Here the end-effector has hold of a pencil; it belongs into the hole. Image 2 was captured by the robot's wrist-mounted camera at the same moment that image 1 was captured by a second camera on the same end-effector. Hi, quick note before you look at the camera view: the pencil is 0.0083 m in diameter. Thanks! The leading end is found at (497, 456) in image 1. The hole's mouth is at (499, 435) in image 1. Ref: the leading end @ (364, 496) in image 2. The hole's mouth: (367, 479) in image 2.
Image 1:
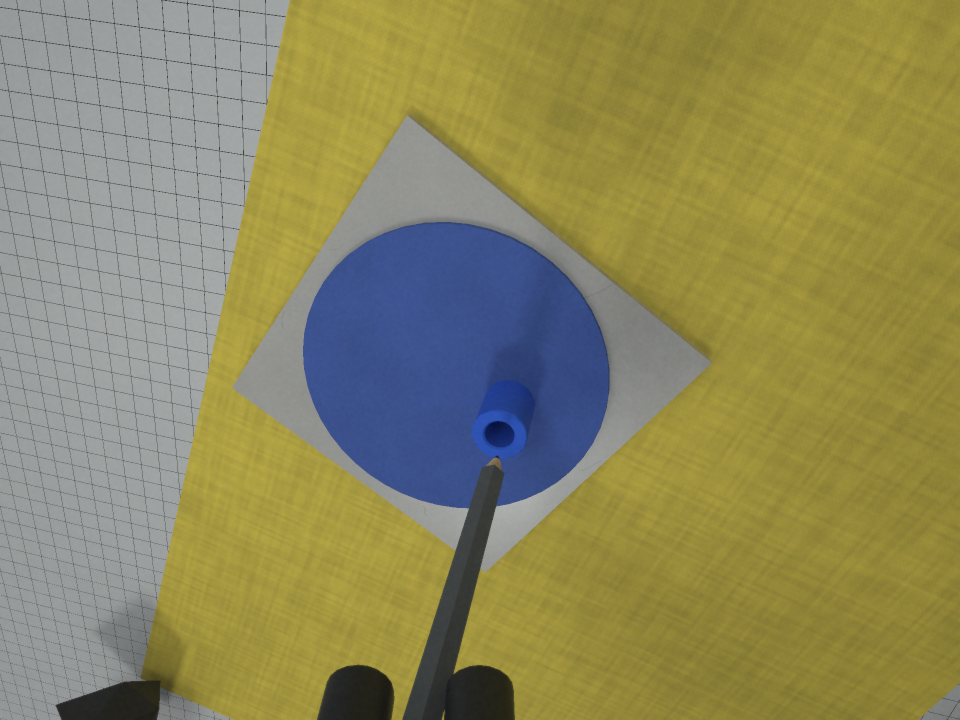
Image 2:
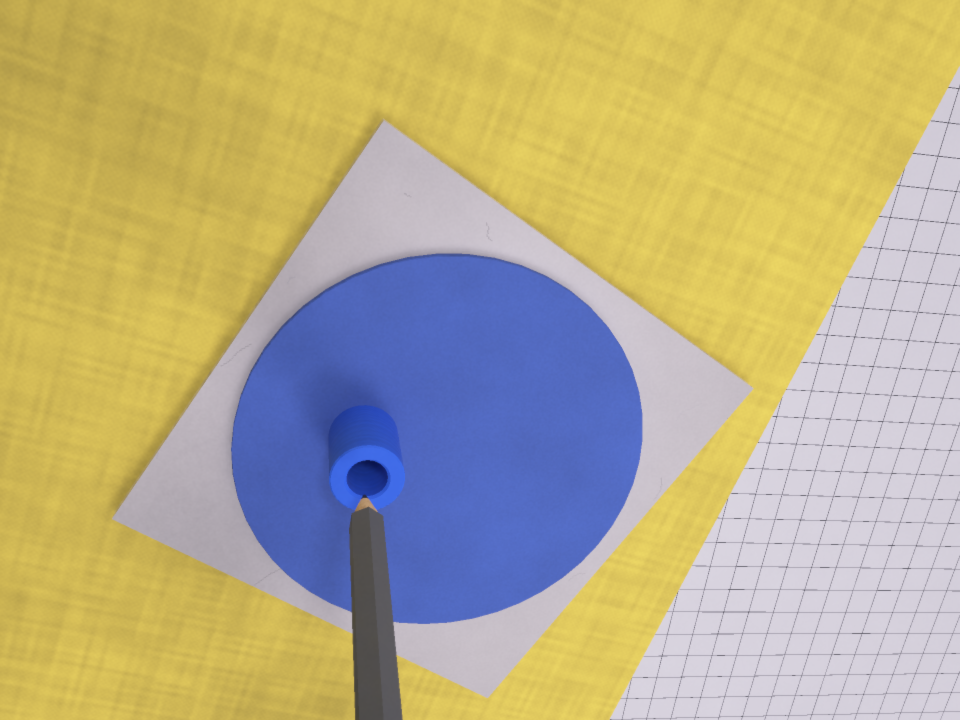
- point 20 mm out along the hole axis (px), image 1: (489, 467)
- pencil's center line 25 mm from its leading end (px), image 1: (484, 501)
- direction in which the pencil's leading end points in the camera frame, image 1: [0.17, -0.39, 0.90]
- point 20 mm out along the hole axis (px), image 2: (371, 523)
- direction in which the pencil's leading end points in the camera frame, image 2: [-0.15, -0.39, 0.91]
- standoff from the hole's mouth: 10.5 mm
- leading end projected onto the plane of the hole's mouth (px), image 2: (362, 474)
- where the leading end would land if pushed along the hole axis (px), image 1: (502, 439)
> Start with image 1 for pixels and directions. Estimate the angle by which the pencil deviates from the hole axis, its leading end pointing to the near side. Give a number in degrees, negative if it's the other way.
-1
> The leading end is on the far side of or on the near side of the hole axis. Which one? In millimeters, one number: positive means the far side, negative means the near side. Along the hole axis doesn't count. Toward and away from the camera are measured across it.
1.3
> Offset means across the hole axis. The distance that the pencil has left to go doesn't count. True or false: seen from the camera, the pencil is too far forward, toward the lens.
False
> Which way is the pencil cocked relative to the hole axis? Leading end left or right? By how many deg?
0°
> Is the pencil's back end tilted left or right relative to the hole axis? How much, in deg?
0°
